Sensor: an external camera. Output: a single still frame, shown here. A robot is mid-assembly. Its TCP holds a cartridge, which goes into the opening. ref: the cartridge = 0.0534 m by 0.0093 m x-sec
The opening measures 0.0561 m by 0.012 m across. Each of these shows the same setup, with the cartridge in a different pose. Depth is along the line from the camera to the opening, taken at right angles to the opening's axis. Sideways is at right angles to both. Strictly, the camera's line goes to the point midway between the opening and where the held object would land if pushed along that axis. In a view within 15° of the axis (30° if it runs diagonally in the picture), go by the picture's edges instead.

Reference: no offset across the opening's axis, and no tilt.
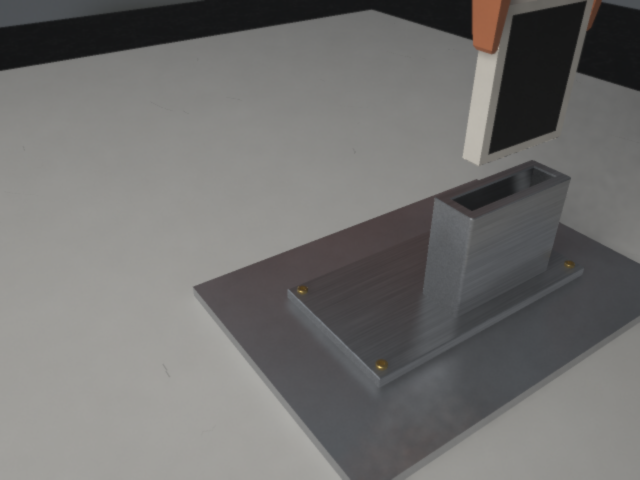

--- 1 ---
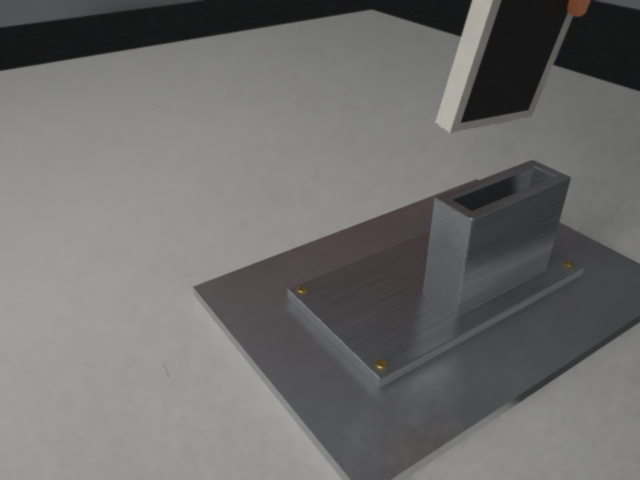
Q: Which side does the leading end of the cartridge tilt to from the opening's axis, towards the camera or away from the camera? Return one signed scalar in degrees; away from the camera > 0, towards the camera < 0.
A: 1

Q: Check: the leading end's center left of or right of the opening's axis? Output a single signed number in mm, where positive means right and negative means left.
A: -14.0

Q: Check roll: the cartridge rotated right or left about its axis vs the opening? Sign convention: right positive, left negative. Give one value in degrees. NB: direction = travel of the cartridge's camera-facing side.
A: -1

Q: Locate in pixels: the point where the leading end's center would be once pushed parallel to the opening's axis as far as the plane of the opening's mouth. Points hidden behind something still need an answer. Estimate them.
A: (475, 176)

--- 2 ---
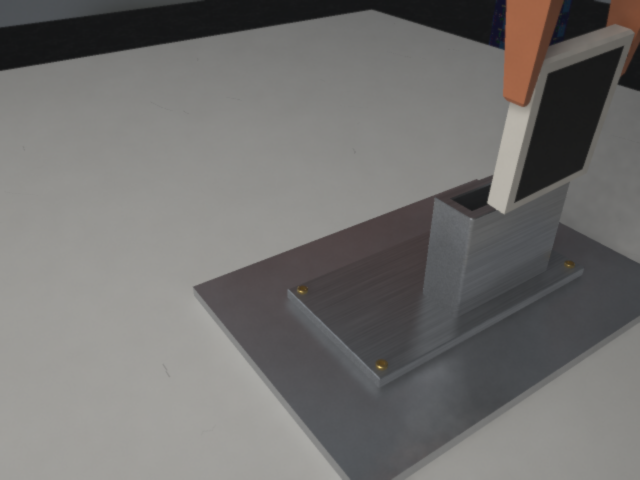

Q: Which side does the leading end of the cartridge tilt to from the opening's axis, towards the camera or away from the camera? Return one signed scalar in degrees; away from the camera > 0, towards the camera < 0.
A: 6

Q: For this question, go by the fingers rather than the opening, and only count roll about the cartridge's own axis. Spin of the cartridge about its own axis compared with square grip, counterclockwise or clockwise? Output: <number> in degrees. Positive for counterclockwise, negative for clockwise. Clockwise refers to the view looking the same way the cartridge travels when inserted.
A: 0

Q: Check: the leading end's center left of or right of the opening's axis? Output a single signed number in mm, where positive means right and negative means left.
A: 13.9

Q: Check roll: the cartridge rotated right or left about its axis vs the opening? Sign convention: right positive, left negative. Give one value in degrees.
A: 0

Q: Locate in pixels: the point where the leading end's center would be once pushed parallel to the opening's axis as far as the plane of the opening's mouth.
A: (534, 203)

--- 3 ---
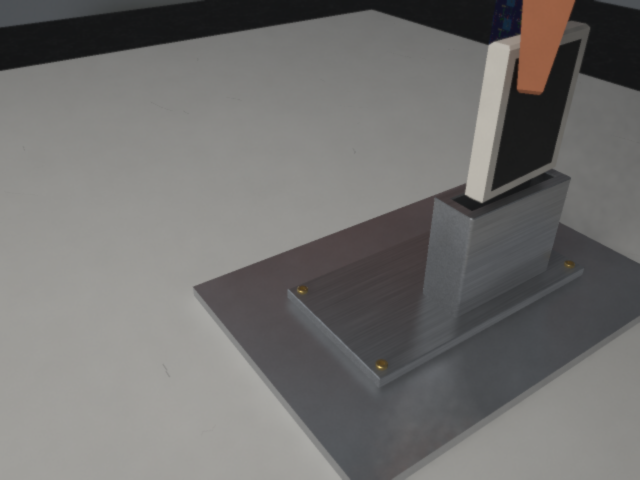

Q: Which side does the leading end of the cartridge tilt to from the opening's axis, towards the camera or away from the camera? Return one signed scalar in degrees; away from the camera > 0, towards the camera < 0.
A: 0

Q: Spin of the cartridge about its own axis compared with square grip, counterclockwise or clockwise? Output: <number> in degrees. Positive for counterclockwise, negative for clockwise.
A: -31

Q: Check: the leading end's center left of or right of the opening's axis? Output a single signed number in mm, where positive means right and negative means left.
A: 2.4

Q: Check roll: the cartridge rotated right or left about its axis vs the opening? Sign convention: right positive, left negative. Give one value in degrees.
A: 4

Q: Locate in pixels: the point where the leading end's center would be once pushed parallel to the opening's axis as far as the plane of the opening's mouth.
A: (509, 192)

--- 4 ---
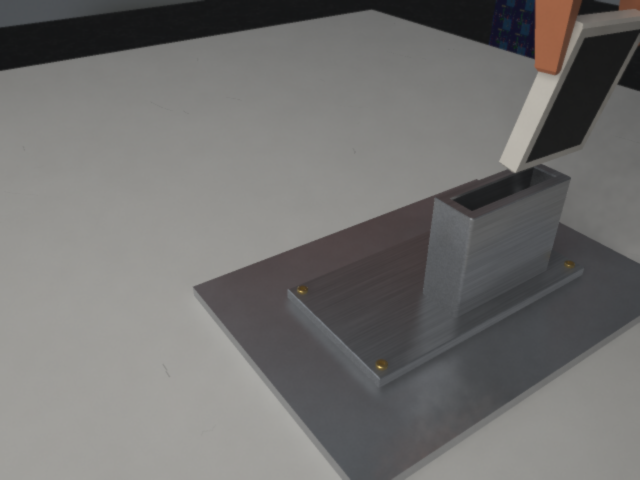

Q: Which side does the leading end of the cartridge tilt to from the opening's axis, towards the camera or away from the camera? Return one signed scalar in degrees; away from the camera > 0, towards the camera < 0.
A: 2

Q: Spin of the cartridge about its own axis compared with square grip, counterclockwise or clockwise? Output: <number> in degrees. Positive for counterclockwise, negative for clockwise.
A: 0

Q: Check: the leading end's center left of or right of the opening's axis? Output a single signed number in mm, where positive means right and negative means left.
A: 12.8

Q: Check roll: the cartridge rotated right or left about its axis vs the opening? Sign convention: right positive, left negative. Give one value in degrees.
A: 3

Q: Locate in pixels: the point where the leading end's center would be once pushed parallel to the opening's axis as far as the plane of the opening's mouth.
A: (536, 179)

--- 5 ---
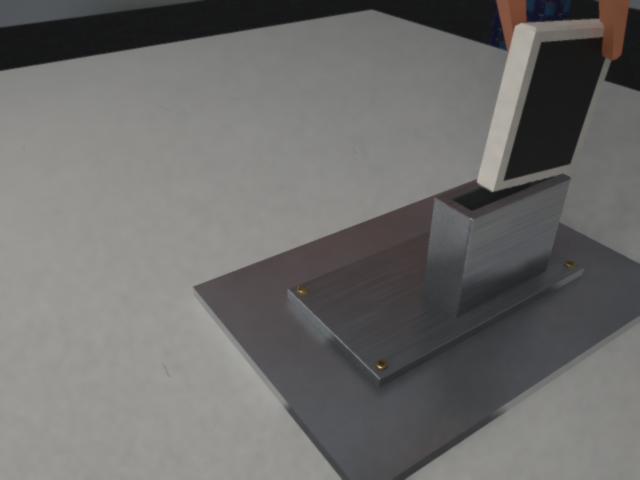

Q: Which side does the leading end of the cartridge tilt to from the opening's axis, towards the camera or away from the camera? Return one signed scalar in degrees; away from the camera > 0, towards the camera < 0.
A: -4

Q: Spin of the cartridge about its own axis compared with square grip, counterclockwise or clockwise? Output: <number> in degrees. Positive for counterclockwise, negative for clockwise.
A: 31

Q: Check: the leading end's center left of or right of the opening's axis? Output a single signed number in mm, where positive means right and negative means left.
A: 8.3

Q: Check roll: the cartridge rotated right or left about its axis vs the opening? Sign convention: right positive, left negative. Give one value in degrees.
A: -2

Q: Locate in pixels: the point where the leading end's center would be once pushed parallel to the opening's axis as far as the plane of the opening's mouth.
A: (522, 197)

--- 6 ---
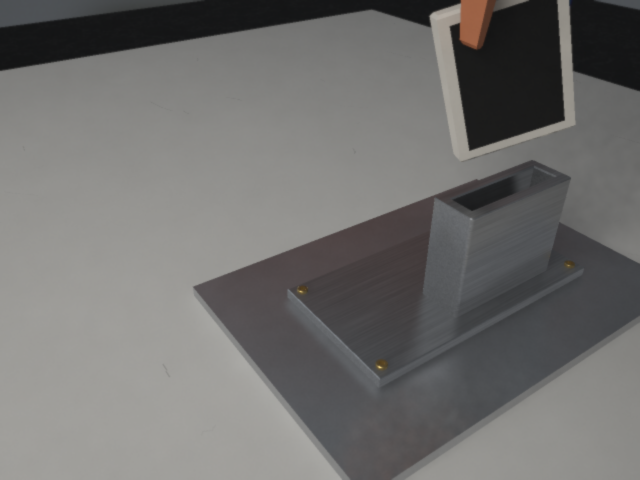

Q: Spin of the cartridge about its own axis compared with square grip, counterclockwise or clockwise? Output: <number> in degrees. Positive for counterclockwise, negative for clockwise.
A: -27

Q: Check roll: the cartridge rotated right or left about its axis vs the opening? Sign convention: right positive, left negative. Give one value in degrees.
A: -26

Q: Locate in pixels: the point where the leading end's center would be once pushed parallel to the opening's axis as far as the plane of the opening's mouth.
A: (506, 178)

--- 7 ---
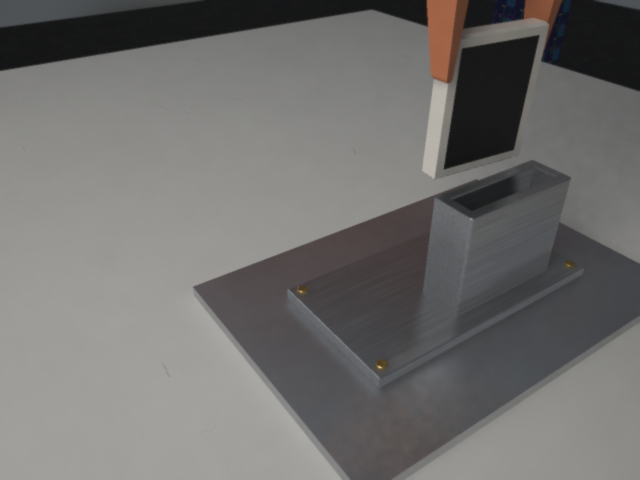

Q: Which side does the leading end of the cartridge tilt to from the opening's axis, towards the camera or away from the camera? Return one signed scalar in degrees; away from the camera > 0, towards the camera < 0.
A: 1

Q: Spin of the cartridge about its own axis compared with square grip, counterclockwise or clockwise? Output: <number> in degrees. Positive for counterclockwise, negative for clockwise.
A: -5

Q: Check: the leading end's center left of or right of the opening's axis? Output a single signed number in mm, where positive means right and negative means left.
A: -16.9

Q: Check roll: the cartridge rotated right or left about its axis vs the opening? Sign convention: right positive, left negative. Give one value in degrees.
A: -5

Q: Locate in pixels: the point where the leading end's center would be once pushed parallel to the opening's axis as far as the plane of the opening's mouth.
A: (471, 167)
